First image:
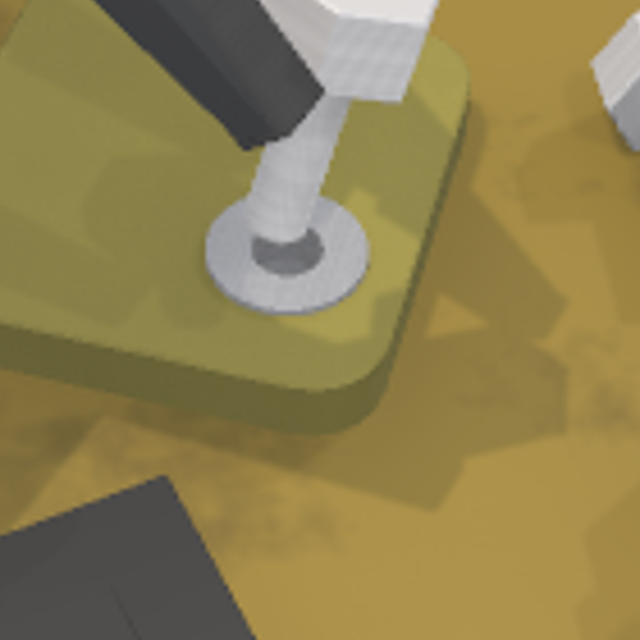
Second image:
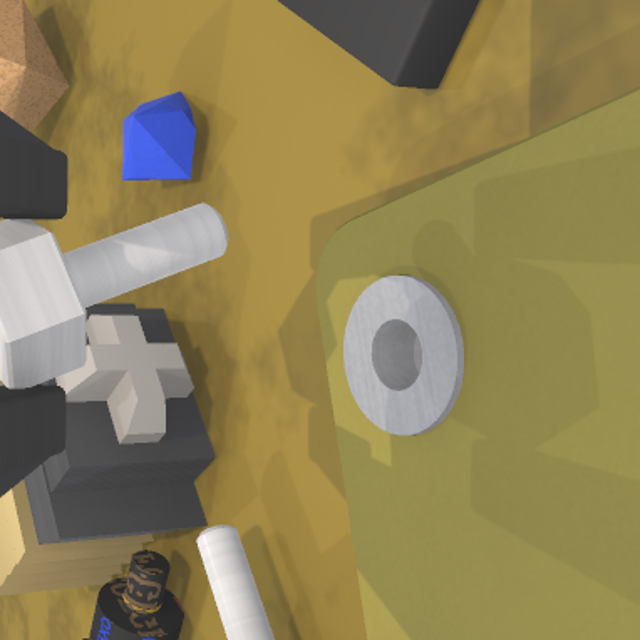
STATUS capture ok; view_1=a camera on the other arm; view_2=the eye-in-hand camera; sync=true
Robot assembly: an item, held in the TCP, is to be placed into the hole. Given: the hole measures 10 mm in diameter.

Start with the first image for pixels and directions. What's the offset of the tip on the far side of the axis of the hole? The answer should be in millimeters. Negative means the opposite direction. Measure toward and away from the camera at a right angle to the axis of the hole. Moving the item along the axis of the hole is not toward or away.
-19
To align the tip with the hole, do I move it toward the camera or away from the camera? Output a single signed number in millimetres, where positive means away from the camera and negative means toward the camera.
19
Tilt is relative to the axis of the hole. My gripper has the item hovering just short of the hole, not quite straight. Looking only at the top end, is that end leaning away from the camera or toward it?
Away from the camera.
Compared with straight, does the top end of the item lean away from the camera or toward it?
away
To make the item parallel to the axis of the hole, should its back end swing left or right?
left
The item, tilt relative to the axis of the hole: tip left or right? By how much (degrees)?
left, 15°
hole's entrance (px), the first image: [287, 248]
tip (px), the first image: [272, 229]
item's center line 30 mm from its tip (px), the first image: [343, 15]
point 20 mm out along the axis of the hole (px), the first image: [289, 144]
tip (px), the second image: [216, 227]
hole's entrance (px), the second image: [396, 354]
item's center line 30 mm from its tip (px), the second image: [17, 302]
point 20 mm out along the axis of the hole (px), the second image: [274, 358]
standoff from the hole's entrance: 24 mm
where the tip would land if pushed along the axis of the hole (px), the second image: [361, 231]
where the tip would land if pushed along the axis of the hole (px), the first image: [270, 355]
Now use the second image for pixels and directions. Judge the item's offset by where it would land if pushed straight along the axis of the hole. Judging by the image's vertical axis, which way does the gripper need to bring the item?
Down
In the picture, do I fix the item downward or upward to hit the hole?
Fix it downward in the picture.
